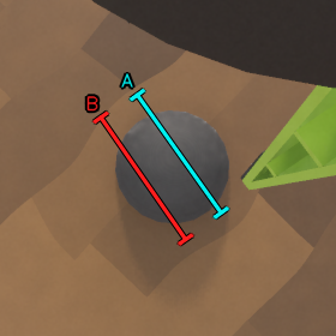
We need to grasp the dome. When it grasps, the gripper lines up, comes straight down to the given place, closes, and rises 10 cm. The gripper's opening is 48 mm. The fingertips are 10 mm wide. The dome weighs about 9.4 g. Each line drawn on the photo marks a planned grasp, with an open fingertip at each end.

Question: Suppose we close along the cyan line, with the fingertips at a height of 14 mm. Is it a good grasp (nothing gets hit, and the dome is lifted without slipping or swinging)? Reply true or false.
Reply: false
